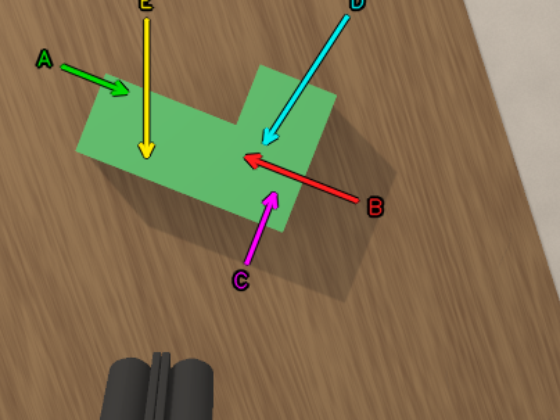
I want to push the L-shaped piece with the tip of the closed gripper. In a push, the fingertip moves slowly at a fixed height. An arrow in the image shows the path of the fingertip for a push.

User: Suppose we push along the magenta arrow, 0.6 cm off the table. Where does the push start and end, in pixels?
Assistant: From (246, 263) to (274, 194)

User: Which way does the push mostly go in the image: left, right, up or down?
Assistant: up

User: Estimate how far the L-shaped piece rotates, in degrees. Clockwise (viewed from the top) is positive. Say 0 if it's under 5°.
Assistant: -19
